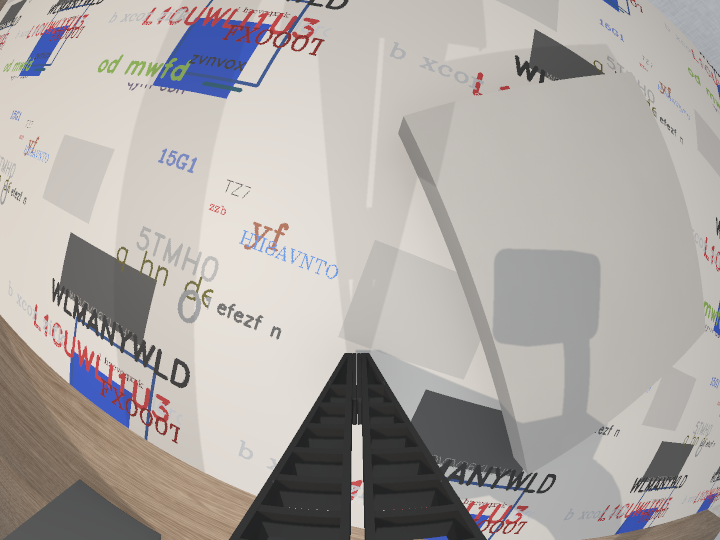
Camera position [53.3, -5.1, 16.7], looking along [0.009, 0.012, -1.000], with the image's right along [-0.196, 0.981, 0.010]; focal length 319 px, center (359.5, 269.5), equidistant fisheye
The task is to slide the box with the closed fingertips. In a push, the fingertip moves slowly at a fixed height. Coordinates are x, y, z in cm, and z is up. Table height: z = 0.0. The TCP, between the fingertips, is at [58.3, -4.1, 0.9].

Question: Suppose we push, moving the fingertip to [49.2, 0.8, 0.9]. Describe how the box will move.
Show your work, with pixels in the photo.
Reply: The push goes from [356, 365] to [480, 211].
In the photo, it goes mostly up.
The center of mass is at [606, 249].
The push's line passes left of the center of mass.
Pushing up, left of the center of mass, turns it clockwise.
Answer: It slides, and turns clockwise by about 10° (seen from above).

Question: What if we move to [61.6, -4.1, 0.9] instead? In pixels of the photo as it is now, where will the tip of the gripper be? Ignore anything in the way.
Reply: [345, 420]
